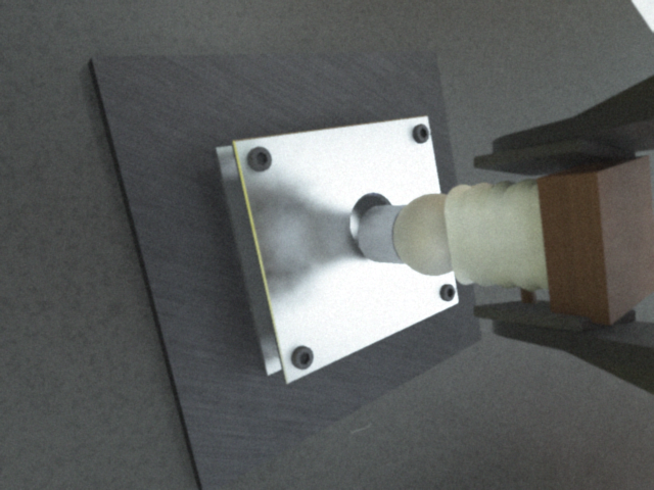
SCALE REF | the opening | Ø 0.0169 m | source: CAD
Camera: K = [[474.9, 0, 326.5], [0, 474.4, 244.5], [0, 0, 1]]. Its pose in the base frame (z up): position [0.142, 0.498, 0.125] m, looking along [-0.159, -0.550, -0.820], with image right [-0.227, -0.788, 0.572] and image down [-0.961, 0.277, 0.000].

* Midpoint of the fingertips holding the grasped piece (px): [503, 237]

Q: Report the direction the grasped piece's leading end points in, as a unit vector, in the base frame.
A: [0.03, 0.03, -1.00]
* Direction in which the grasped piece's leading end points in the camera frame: [-0.60, -0.02, 0.80]

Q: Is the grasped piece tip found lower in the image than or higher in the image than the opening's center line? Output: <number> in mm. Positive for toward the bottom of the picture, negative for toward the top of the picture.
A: 3.3

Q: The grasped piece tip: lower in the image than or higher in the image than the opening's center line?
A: Lower

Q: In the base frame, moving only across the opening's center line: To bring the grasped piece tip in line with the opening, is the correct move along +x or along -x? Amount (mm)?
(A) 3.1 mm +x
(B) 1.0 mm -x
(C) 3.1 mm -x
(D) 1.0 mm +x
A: A
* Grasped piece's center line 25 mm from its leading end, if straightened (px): [444, 232]

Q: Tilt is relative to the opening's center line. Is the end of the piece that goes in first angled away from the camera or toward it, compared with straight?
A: toward
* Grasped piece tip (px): [378, 234]

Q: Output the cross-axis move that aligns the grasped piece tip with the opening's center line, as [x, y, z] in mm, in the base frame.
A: [3.1, -1.0, 0.0]
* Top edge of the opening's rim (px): [373, 194]
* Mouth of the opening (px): [374, 223]
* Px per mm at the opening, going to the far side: 2.6

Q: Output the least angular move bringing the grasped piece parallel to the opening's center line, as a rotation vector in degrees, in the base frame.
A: [-2, 2, 0]

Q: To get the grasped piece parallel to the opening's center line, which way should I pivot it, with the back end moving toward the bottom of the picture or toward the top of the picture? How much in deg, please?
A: 1° up

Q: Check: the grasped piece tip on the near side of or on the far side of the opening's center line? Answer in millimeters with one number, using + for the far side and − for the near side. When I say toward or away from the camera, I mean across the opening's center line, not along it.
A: -0.2

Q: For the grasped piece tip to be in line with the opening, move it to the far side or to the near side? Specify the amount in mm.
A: 0.2 mm to the far side
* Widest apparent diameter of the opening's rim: 57 px
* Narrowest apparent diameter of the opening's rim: 43 px
